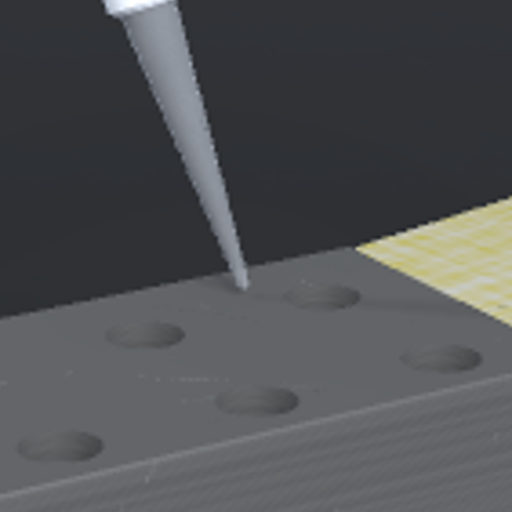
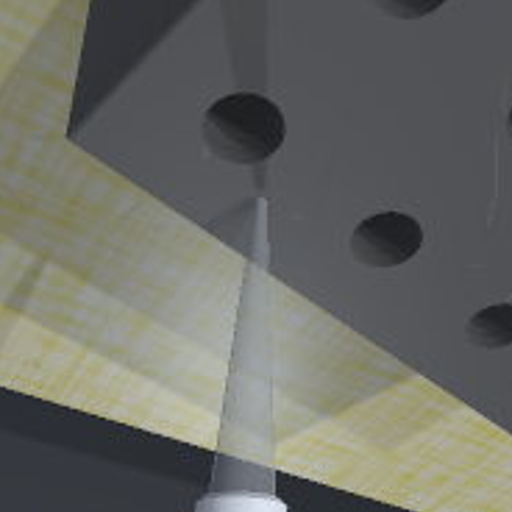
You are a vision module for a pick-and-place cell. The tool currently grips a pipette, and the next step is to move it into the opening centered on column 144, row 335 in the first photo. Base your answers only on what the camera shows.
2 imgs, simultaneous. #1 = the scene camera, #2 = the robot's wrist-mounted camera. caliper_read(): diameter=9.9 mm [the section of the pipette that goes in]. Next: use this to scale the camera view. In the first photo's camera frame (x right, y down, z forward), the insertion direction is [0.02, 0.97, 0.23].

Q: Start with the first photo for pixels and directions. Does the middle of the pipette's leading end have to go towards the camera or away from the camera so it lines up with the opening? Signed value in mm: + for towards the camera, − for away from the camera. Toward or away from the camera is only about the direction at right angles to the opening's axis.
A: +19.0
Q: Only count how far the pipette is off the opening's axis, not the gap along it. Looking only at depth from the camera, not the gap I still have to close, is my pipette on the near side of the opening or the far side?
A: It's on the far side.
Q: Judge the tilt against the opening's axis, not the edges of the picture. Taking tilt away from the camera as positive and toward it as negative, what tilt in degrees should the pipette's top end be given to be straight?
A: -11°
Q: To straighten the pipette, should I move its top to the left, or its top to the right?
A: Top to the right
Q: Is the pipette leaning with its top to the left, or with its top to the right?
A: Top to the left
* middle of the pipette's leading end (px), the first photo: (244, 287)
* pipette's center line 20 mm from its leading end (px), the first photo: (206, 177)
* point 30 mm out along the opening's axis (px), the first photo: (141, 161)
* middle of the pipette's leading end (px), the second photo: (260, 200)
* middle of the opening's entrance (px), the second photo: (386, 240)
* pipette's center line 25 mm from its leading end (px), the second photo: (252, 336)
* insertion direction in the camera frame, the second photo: [-0.10, -0.73, 0.68]
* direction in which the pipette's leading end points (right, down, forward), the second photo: [0.02, -0.92, 0.39]
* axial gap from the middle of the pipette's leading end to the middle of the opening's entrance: 1.5 mm
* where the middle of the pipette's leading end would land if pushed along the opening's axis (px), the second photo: (260, 194)
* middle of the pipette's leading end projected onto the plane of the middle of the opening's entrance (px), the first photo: (244, 295)
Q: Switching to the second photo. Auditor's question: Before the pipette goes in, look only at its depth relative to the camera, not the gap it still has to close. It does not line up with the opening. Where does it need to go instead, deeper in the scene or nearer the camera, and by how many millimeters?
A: Deeper in the scene, 14.5 mm
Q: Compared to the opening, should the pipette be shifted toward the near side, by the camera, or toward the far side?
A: Toward the far side, 14.5 mm.
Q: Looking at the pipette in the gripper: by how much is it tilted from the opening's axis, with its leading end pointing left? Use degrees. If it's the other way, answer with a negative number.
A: -9
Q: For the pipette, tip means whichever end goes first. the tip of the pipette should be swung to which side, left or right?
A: left
